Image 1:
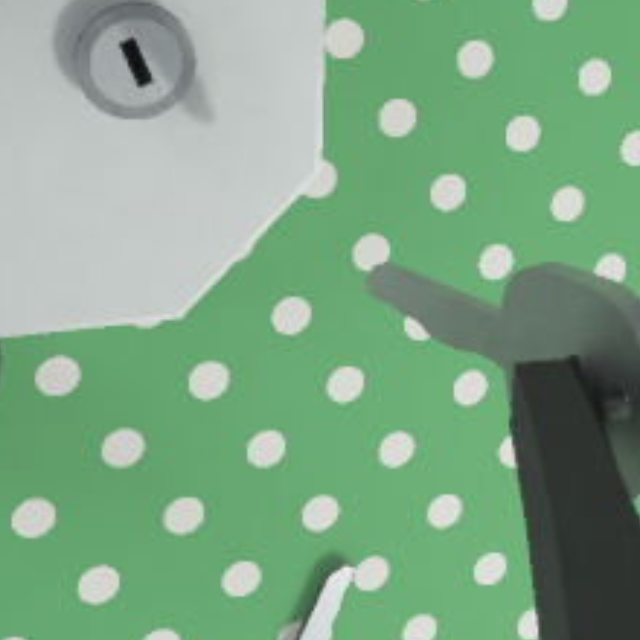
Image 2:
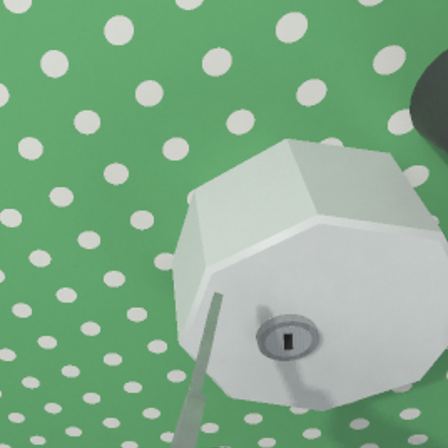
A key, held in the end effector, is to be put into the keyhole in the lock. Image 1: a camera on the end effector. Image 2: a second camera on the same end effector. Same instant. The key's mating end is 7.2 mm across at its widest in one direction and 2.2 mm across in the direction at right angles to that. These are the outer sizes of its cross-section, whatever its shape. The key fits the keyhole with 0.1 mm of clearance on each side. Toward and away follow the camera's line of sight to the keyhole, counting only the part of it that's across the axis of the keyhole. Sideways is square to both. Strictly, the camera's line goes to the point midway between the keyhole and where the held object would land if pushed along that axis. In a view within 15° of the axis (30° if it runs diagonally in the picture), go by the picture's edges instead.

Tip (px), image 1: [372, 282]
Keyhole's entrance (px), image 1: [136, 62]
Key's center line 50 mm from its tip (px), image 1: [622, 395]
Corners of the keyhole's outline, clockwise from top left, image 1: [118, 43], [134, 36], [154, 81], [138, 88]
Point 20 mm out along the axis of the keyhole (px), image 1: [148, 90]
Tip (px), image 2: [217, 296]
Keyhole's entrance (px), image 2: [288, 341]
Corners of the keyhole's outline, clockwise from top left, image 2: [283, 333], [292, 332], [293, 349], [284, 350]
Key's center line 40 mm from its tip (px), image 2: [182, 441]
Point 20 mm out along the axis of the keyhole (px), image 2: [303, 397]
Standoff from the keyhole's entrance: 18.0 mm
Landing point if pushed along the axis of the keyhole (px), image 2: [210, 248]
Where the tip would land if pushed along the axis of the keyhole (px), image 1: [339, 240]
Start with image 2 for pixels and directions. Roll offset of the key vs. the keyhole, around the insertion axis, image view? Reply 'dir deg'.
cw 19.0
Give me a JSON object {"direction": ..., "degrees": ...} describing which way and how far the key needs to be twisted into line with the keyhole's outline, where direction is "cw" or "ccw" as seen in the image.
{"direction": "ccw", "degrees": 19.0}
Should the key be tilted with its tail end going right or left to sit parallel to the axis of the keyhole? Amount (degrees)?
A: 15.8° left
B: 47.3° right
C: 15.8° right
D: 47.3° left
C
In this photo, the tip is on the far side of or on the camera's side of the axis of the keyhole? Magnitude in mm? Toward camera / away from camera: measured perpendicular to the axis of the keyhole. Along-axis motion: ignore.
Camera's side, 40.8 mm
